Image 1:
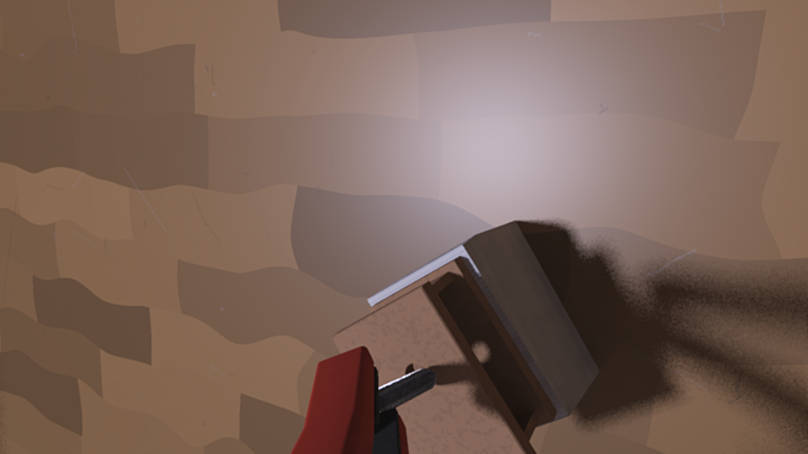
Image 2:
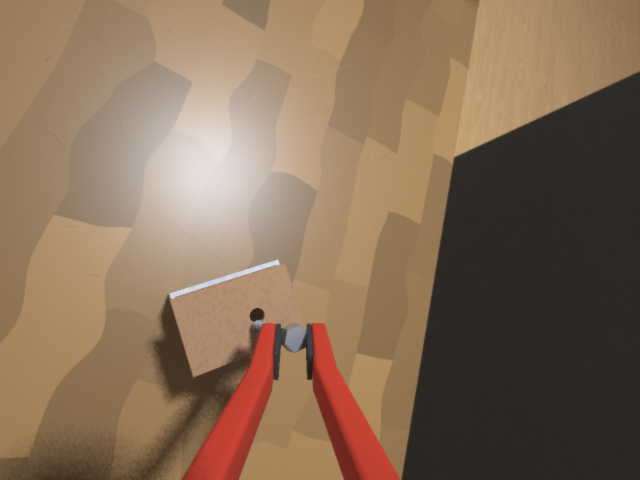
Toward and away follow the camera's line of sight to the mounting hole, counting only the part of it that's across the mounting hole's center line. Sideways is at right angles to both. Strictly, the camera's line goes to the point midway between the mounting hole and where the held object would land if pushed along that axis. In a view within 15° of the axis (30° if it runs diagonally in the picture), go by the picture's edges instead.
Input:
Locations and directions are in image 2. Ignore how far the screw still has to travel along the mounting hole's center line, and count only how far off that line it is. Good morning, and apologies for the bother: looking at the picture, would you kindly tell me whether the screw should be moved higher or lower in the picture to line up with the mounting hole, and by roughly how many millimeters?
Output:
Higher, by 4.6 mm
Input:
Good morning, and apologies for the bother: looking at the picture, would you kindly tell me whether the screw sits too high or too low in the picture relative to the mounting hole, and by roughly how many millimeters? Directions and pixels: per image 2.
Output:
Too low, by 4.6 mm
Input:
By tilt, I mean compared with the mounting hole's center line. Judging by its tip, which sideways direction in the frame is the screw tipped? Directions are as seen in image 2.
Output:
Left
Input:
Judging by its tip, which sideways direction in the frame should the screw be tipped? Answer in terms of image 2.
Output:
Right
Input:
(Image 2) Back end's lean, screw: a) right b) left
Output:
a
